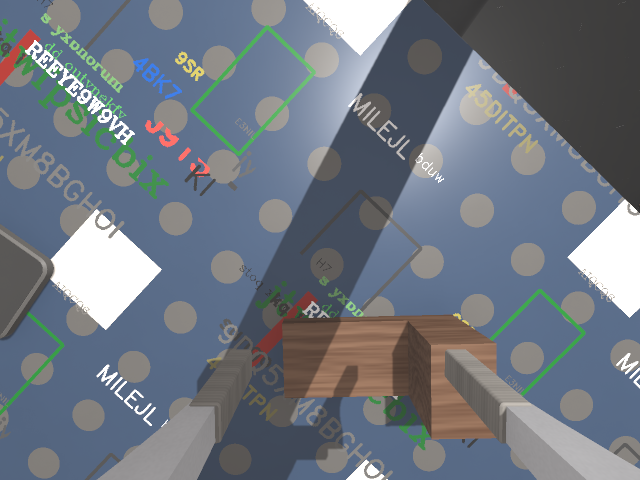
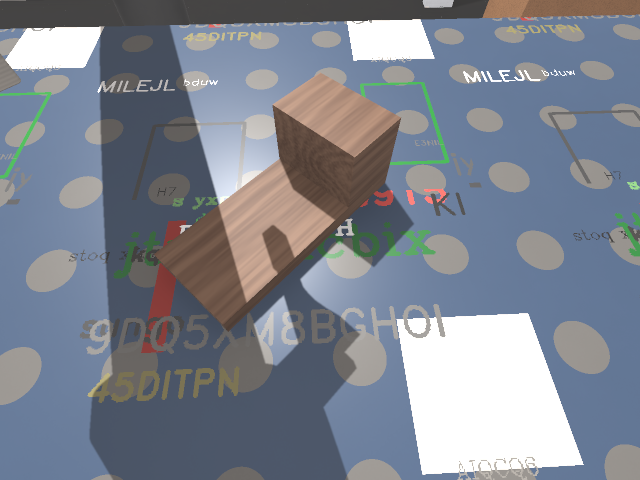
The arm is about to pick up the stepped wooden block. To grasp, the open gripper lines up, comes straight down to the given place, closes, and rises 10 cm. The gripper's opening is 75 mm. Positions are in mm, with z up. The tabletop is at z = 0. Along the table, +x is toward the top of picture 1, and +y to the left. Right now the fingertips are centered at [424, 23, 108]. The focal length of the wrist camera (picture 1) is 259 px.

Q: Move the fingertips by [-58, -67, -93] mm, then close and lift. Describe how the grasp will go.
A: It's held firmly, and lifts cleanly.
